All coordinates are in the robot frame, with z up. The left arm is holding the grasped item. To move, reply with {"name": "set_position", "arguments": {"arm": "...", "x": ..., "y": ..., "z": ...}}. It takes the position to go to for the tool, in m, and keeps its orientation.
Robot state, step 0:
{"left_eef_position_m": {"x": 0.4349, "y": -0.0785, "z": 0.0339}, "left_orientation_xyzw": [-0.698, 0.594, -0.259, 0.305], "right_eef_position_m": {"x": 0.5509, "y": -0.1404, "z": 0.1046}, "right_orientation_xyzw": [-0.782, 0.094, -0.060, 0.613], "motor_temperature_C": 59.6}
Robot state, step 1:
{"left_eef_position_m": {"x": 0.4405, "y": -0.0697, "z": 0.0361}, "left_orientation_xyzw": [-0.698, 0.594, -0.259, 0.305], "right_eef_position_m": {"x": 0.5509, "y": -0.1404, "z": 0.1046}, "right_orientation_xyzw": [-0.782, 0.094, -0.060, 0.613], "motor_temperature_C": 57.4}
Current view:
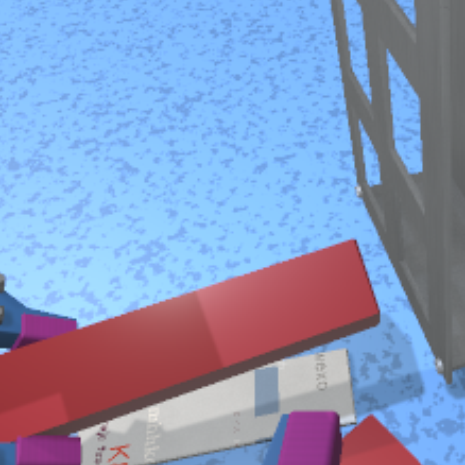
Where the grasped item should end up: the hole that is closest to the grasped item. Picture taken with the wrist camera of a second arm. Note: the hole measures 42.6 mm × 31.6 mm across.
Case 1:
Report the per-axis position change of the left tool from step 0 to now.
{"x": 0.0056, "y": 0.0088, "z": 0.0022}
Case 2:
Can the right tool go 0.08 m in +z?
{"name": "set_position", "arguments": {"arm": "right", "x": 0.5509, "y": -0.1404, "z": 0.1846}}
